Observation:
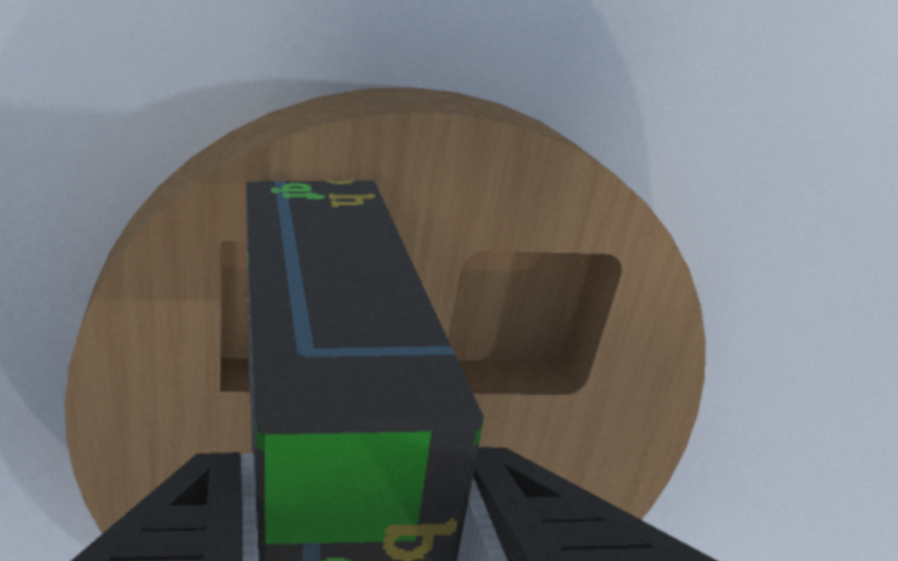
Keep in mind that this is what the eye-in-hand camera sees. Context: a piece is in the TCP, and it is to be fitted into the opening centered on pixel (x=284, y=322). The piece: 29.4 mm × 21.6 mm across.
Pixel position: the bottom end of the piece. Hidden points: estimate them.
(307,261)

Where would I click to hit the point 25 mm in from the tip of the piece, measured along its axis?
(319,324)

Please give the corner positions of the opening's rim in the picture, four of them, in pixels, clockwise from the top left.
(221,240), (356,244), (340,393), (219,391)

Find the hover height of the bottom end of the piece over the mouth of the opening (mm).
14.3

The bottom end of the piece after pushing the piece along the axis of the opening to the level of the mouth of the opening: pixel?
(301,233)

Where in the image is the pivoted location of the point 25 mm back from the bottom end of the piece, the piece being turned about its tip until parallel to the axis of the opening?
(319,324)

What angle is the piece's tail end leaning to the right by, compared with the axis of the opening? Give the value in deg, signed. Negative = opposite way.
0

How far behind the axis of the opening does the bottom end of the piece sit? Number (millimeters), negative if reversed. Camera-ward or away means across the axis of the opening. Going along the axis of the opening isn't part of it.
-18.3

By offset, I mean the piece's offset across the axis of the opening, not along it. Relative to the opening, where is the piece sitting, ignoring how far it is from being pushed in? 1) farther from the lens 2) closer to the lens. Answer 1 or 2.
2

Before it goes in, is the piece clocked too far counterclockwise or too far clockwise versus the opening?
counterclockwise
